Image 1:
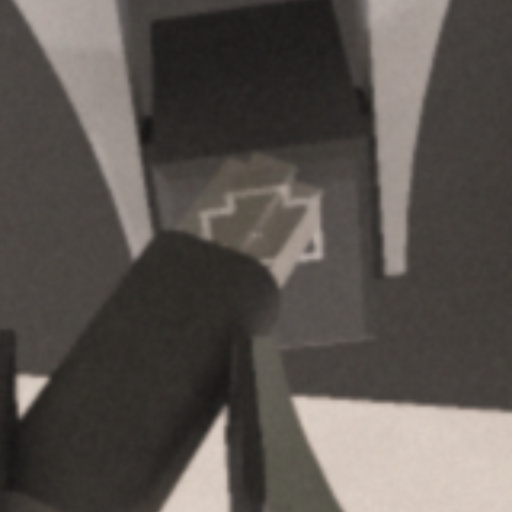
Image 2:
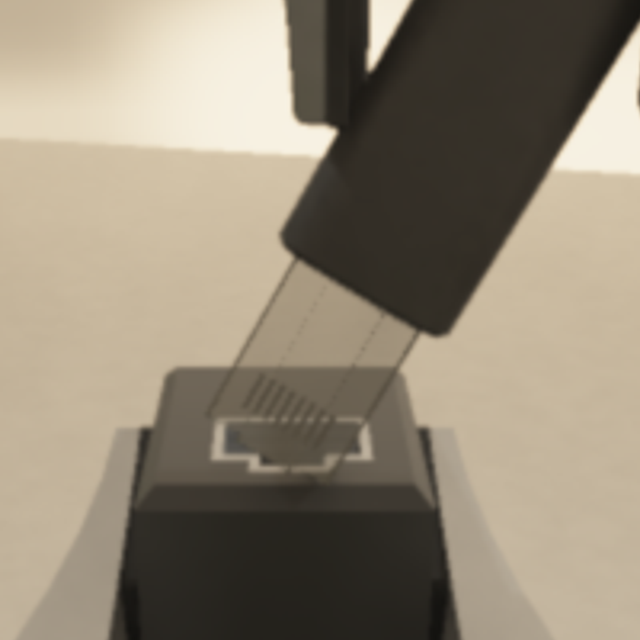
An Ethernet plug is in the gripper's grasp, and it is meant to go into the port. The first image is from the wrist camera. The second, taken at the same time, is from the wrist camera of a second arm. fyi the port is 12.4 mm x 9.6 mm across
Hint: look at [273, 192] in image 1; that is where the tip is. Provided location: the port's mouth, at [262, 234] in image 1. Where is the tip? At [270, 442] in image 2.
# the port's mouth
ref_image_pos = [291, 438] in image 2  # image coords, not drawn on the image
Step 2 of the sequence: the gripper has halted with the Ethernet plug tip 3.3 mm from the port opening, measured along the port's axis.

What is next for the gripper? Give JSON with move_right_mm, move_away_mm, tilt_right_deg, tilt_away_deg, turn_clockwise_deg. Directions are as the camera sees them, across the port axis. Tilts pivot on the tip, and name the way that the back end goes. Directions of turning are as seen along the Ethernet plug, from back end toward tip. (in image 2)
{"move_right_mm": 1.8, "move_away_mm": 8.0, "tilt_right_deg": -30, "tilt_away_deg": -7, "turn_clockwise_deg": -10}
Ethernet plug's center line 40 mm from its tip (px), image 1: [103, 445]
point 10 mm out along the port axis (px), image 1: [267, 284]
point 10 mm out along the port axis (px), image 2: [292, 334]
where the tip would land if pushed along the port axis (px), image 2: [271, 478]
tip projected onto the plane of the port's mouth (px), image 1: [271, 177]
